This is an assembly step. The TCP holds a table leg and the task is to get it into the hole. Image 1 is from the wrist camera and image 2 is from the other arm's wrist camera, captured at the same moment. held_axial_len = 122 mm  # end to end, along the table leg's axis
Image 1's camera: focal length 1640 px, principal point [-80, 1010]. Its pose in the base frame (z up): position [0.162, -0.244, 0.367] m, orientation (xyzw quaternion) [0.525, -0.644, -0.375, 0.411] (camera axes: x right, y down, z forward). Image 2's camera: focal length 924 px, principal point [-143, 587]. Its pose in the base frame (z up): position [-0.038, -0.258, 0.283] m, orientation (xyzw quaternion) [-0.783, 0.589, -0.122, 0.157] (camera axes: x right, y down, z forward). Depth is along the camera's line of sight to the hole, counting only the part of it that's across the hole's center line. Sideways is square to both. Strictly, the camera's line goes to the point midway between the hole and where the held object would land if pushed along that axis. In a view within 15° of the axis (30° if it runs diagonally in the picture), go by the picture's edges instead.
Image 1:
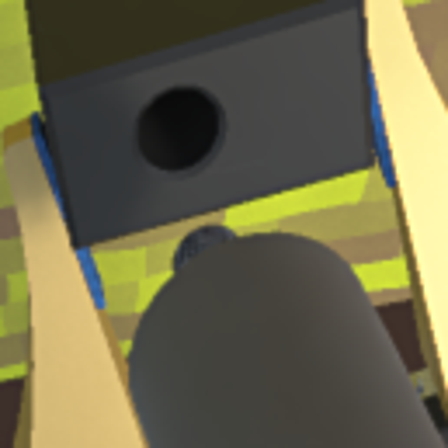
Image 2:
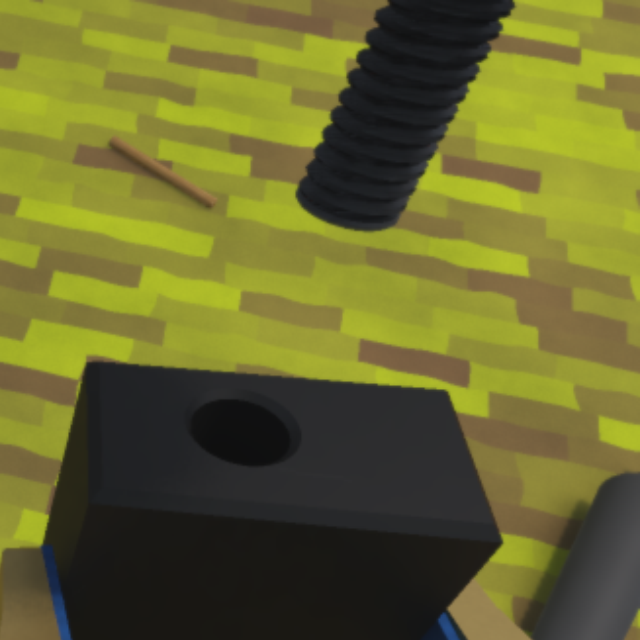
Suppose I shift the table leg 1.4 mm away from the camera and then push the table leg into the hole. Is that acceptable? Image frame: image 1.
No. That move goes the wrong way. Swing the table leg's back end 4.9° left and 4.7° away from the camera, pivoting on its tip. Shift the table leg 1.4 mm toward the camera. Then push it straight in.
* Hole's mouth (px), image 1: [178, 134]
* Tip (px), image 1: [206, 259]
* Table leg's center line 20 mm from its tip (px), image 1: [245, 348]
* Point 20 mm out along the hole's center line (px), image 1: [201, 227]
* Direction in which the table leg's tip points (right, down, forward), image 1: [-0.08, -0.75, 0.66]
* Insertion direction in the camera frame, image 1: [-0.03, -0.82, 0.58]
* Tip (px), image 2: [345, 207]
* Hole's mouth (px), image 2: [242, 426]
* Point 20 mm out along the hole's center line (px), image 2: [323, 242]
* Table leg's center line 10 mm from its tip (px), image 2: [414, 66]
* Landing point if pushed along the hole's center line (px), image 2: [243, 436]
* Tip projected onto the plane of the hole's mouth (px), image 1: [180, 146]
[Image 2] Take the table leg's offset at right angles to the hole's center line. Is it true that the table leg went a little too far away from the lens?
No
